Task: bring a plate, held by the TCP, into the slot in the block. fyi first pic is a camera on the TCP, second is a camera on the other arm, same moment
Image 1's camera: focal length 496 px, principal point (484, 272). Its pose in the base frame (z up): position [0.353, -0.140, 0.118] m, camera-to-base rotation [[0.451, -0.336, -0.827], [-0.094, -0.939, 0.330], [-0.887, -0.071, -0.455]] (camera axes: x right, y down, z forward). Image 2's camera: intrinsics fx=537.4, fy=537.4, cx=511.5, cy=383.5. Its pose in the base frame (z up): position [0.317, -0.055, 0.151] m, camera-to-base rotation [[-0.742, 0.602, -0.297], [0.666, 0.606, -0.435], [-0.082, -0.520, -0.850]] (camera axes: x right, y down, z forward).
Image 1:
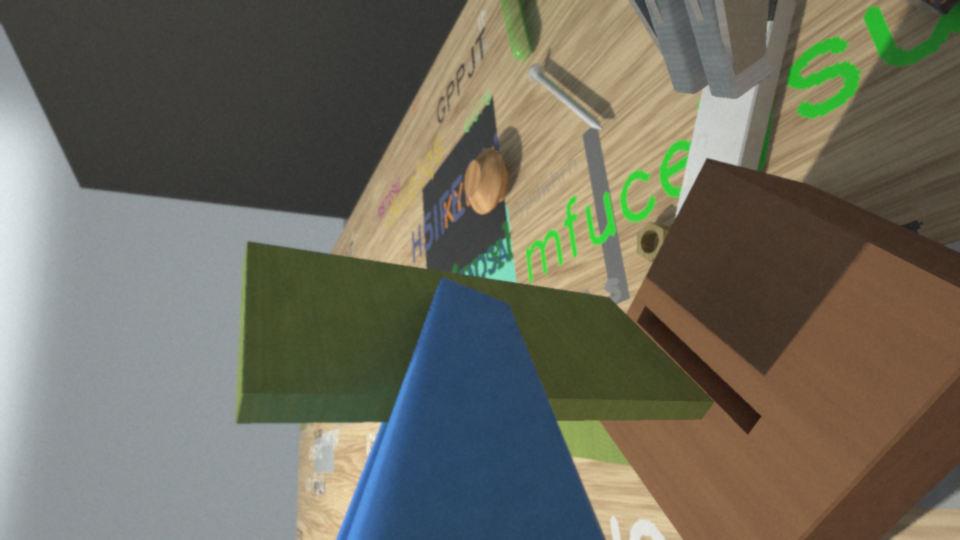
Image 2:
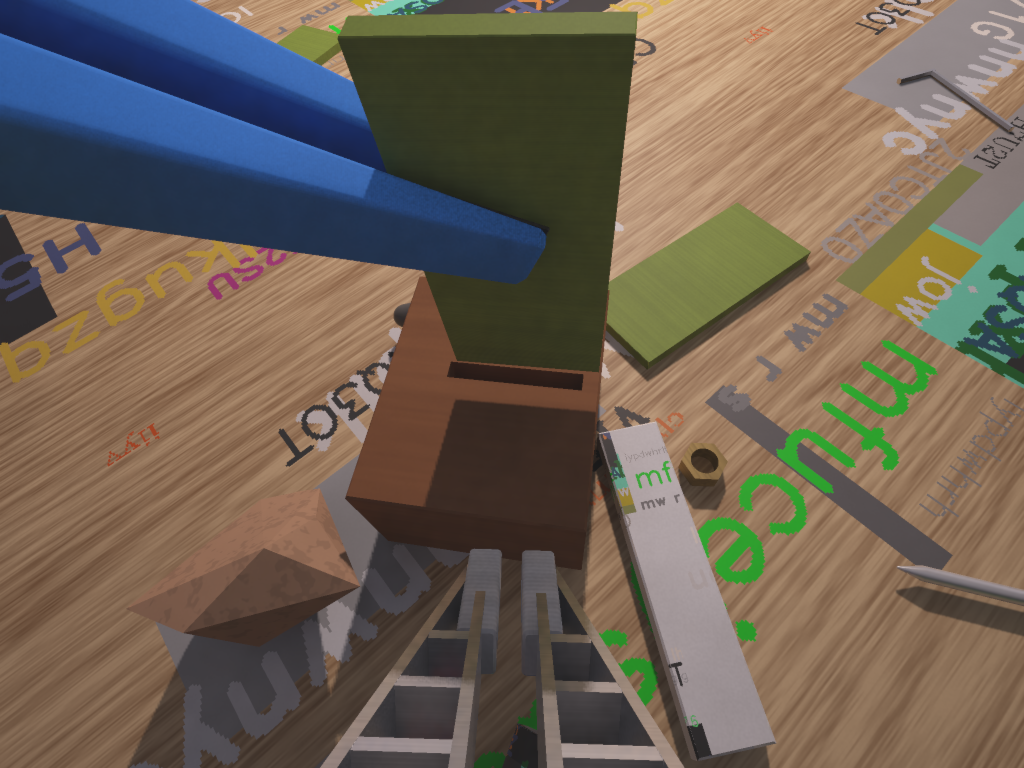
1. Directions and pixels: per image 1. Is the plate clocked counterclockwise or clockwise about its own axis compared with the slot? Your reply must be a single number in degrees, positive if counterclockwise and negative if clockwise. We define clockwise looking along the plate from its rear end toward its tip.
+1

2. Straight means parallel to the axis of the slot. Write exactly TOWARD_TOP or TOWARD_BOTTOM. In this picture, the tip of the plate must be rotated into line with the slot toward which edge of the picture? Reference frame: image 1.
TOWARD_TOP

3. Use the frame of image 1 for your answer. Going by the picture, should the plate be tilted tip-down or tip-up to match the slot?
tip-up

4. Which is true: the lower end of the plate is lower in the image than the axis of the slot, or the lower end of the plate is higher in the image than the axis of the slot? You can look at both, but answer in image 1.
Higher

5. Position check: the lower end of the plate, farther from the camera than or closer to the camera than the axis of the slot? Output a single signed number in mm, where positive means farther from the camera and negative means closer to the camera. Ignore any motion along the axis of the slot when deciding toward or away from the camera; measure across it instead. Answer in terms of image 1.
+3.5

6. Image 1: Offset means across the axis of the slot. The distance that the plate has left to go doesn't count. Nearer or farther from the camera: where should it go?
nearer

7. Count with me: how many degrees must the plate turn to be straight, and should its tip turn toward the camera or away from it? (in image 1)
3 degrees, toward the camera.

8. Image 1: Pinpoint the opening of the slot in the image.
(690, 362)

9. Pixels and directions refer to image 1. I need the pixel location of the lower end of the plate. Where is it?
(650, 350)

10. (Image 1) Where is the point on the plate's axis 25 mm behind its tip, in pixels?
(569, 343)

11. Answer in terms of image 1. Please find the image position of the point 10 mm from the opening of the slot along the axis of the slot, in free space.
(660, 362)

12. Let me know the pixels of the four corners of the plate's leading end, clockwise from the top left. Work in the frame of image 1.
(609, 296), (715, 401), (702, 419), (600, 312)

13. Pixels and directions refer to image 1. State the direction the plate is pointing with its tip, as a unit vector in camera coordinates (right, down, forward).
[0.86, 0.14, 0.49]

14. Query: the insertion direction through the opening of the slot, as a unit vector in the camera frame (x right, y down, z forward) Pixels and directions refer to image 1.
[0.89, 0.07, 0.46]

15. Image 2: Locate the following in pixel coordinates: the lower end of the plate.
(527, 358)

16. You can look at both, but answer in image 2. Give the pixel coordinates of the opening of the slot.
(514, 375)

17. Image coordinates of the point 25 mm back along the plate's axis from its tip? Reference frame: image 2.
(521, 307)

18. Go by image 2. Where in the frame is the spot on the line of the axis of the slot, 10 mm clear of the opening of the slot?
(511, 356)

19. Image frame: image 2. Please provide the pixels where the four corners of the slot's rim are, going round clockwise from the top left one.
(450, 361), (583, 374), (581, 390), (446, 377)

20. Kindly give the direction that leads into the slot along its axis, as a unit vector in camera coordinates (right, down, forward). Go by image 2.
[0.08, 0.52, 0.85]

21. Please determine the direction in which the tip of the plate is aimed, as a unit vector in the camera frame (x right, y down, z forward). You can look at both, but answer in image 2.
[0.09, 0.45, 0.89]

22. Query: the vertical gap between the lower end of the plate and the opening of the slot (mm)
9.5

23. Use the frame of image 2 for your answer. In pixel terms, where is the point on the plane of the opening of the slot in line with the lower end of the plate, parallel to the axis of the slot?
(529, 376)

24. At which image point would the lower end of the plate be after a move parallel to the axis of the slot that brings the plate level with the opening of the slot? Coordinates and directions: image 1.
(678, 350)
